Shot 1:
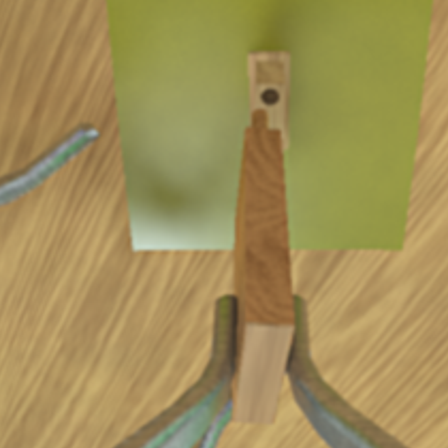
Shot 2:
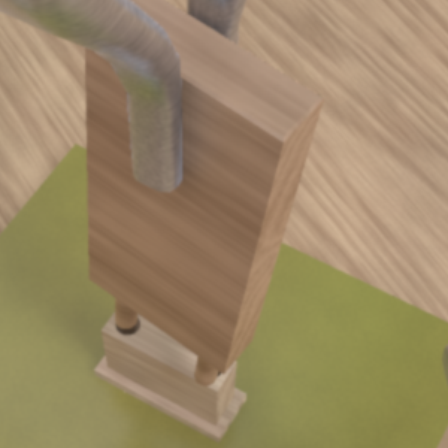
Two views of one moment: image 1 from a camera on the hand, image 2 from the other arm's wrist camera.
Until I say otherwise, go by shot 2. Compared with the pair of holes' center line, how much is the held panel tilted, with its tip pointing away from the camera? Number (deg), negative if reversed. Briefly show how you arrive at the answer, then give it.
Tip at [165, 348]
50 mm back along its center line: [184, 196]
If it were straight, that would be at [157, 187]
The difference has a component of 9.2 px nearer to the camera
At about 5.41 px/mm, that's 9.2 / 5.41 = 1.7 mm
Its back end leans asin(1.7 / 50) = 2° that way, so its tip points further from the camera
Answer: 2

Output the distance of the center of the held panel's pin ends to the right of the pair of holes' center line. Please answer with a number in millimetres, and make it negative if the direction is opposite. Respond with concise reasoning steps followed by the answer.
Tip at [165, 348], pair of holes at [168, 345]
Gap along the axis ≈ 6.4 mm
Pushed straight in, it lands at [165, 363]
Its miss has a component of 3.5 px to the left
Scale that way ≈ 5.03 px/mm
Offset = 3.5 / 5.03 = 0.7 mm
Answer: -0.7

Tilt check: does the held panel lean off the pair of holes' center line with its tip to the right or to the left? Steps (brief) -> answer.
Tip at [165, 348]
50 mm back along its center line: [184, 196]
If it were straight, that would be at [157, 187]
The difference has a component of 26.9 px to the right
At about 6.73 px/mm, that's 26.9 / 6.73 = 4.0 mm
Its back end leans asin(4.0 / 50) = 5° that way, so its tip points to the left
Answer: Left

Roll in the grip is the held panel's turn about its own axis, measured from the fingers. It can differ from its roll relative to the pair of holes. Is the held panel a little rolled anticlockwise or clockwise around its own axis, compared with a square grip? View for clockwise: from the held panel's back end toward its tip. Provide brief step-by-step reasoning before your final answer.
Across its tip, its midline runs from [117, 314] to [213, 383]
Square in the fingers, that would run from [113, 318] to [217, 378]
So it's rolled about 6° clockwise
Answer: Clockwise

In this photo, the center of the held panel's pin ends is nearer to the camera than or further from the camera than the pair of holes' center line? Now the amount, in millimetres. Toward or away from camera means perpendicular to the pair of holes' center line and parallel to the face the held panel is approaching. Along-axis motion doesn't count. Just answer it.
4.0 mm nearer

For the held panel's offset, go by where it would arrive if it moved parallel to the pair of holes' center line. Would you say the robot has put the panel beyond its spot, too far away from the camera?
No

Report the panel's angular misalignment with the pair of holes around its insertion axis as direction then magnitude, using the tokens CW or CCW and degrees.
CW 6

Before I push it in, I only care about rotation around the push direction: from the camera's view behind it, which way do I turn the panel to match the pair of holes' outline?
Counterclockwise

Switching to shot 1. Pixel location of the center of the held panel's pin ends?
[256, 144]

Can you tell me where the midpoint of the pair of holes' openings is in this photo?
[269, 128]

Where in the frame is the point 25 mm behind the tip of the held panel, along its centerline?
[257, 201]

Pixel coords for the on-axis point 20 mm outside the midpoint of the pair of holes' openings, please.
[270, 164]

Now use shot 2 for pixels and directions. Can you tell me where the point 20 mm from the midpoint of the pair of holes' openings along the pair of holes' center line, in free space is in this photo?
[166, 293]

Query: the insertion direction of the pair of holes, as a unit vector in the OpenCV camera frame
[0.00, 0.48, 0.88]

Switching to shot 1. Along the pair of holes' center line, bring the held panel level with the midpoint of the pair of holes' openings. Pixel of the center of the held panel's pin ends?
[256, 133]
